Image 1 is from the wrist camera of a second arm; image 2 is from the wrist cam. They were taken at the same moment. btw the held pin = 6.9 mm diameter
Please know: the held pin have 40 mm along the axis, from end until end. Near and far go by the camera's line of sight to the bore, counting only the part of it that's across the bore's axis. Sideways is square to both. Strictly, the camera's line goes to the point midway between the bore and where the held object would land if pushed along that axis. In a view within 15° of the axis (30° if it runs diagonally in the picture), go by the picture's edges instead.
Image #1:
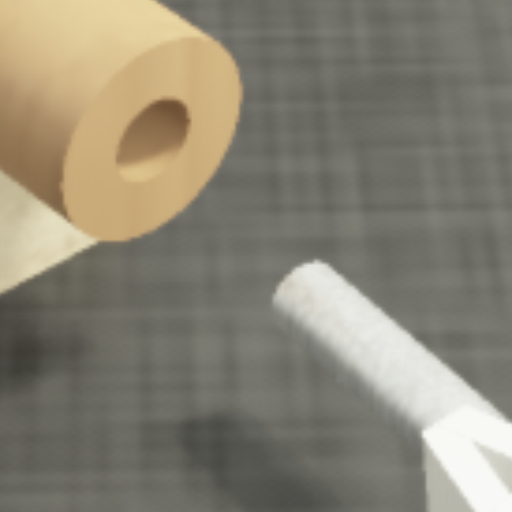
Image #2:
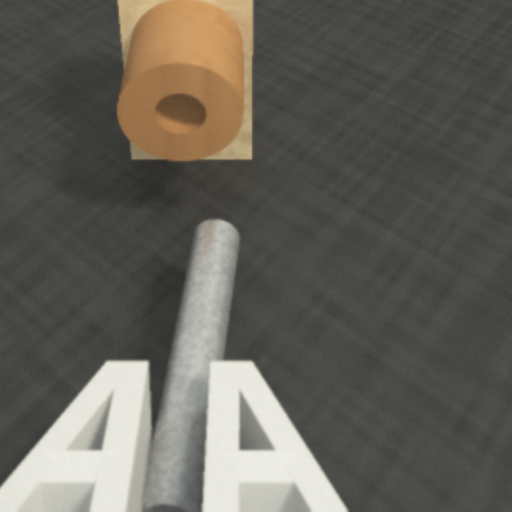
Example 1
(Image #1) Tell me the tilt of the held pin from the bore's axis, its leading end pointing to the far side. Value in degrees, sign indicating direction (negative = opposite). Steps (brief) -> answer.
If it were straight, the held pin would be seen about 57° from end-on
It's seen about 52° from end-on
Its rear end leans 57 - 52 = 5° to the near side, so its leading end points to the far side
Answer: 5
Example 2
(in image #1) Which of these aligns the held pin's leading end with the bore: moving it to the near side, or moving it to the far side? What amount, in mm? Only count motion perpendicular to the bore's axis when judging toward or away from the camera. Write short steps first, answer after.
Image #1: leading end at (298, 292), bore at (153, 140)
Image #2: leading end at (217, 232), bore at (180, 113)
Let g be the gap along the axis, d the offset away from image #1's camera, and s the offset downward in image #1
s ≈ 3.3 mm
In image #1 it looks 18.0 mm out along the axis: 0.8 g + 0.6 d = 18.0
In image #2 it looks 7.4 mm across the axis (right is positive): 0.72 d - 0.69 s = 7.4
Solving: g = 12.4 mm, d = 13.4 mm
Answer: 13.4 mm to the near side
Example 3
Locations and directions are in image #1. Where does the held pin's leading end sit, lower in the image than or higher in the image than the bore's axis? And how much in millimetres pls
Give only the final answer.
3.3 mm lower
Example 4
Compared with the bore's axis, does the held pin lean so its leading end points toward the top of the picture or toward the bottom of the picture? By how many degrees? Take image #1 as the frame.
4° up
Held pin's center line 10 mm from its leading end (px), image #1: (367, 352)
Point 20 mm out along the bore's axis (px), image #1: (310, 252)
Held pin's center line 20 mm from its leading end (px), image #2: (197, 353)
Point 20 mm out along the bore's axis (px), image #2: (170, 213)
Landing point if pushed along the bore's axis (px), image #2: (219, 172)
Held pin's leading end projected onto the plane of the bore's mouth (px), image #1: (205, 224)
